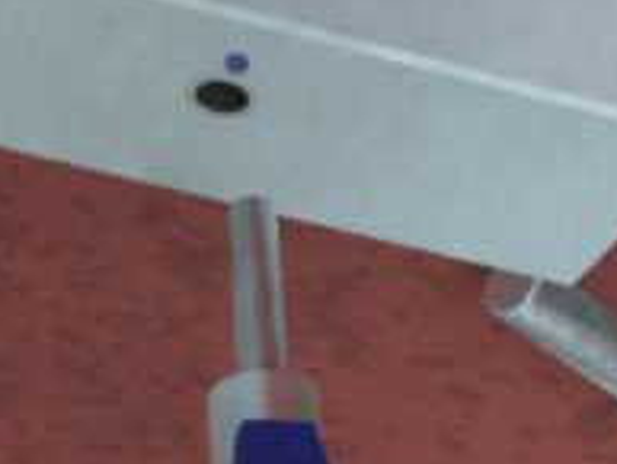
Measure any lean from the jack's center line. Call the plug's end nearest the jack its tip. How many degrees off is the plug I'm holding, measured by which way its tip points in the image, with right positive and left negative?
-10°
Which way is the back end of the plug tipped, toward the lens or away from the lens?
Toward the lens
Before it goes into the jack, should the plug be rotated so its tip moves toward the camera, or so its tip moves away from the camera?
It should be rotated so its tip moves toward the camera.
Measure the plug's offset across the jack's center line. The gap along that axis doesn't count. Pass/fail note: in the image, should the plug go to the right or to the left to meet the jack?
To the left
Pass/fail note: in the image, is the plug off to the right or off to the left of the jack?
Off to the right
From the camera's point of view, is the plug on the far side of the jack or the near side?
The far side
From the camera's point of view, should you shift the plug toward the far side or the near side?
The near side
